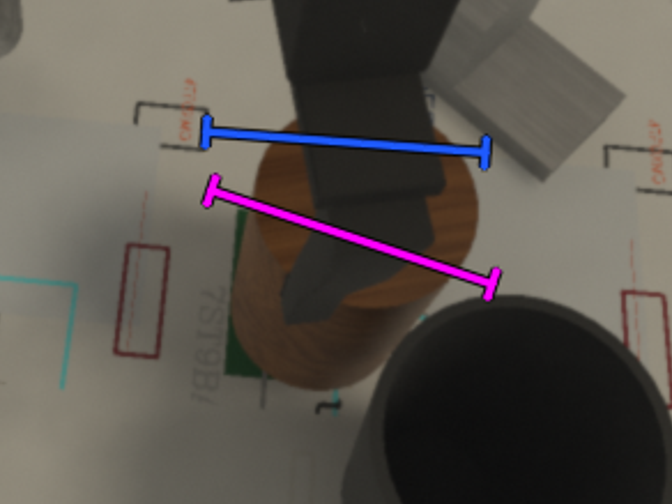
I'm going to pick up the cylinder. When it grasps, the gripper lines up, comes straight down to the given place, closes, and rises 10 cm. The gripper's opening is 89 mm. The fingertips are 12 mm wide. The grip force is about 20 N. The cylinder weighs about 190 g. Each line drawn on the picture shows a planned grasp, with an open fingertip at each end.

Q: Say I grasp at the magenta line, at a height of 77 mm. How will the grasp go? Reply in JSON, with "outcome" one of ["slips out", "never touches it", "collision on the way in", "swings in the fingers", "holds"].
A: {"outcome": "holds"}
